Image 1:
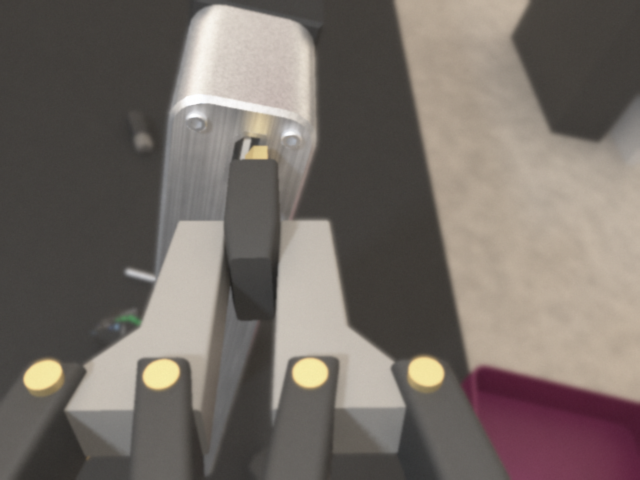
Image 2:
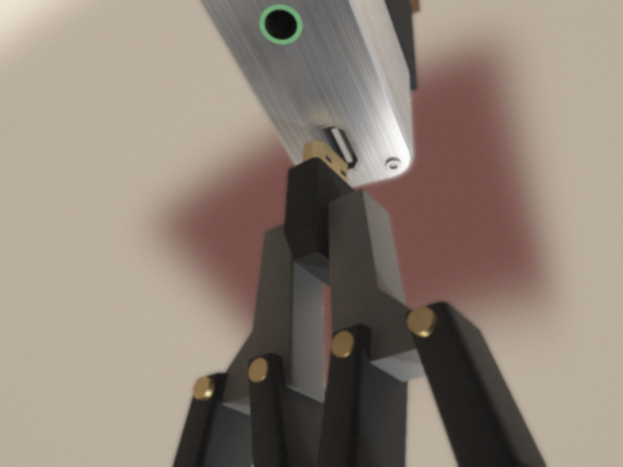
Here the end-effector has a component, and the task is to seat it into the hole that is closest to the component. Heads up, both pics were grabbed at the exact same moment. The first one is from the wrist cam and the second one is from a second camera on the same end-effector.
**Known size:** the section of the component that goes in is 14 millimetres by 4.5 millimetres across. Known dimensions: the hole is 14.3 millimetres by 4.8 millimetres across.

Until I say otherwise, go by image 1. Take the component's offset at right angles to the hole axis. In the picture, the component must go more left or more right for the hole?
More left

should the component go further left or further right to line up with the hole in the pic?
further left

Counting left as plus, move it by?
3.2 mm

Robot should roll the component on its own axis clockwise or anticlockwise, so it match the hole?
clockwise

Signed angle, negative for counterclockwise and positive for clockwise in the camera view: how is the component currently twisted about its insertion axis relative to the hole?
-13.3°

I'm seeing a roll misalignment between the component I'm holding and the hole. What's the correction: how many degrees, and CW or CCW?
13.3° CW

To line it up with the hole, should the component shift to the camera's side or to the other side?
the camera's side

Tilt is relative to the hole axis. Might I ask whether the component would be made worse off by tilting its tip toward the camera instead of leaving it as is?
No
